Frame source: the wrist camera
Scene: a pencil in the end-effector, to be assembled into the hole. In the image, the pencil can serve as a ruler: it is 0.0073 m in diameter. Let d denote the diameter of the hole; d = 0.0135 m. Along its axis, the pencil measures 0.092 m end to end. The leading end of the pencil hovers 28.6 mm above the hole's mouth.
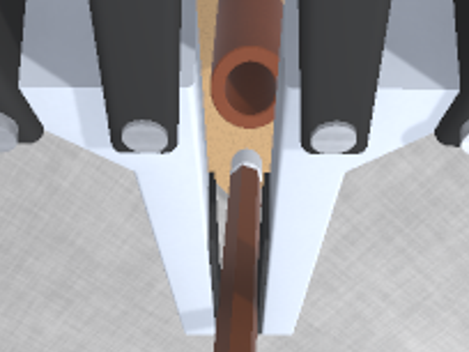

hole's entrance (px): (250, 89)
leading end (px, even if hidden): (246, 162)
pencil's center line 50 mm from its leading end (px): (239, 280)
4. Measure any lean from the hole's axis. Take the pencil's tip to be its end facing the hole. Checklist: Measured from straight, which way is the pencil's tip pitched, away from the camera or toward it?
The tip is pitched 3° away from the camera.
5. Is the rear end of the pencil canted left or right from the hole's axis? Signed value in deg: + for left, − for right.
1
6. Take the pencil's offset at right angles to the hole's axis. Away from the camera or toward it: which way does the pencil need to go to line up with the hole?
toward
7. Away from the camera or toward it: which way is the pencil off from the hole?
away
